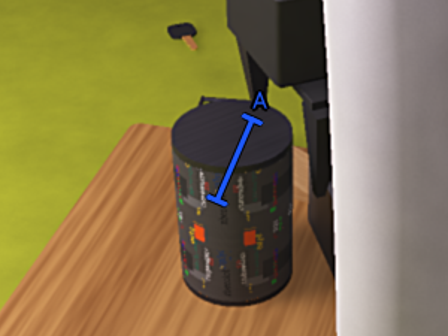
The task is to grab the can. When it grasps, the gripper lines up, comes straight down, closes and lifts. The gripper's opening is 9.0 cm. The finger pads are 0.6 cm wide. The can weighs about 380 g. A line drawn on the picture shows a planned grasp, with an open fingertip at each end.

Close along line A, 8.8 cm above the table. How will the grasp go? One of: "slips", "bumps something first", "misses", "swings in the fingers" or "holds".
holds
